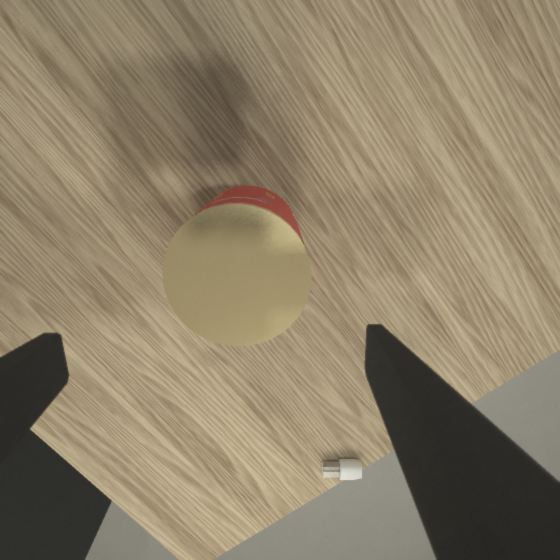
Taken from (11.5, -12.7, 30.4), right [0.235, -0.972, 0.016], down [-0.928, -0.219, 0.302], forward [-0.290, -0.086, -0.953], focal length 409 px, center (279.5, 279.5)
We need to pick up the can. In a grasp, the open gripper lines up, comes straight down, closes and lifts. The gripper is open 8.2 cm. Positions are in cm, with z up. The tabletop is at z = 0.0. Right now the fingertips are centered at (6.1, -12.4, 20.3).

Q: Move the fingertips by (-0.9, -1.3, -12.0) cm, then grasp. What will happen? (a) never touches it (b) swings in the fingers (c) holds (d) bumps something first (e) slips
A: d

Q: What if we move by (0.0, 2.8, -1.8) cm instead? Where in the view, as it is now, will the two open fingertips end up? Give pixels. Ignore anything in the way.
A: (1, 309) and (267, 302)

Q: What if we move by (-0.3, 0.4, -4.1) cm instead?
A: (106, 305) and (327, 299)

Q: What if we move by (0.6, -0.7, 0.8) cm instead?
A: (79, 356) and (404, 348)

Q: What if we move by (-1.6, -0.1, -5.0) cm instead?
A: (125, 331) and (329, 326)

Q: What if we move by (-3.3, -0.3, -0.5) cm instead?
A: (73, 444) and (338, 437)

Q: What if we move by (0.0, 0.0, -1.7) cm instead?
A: (91, 330) and (353, 323)
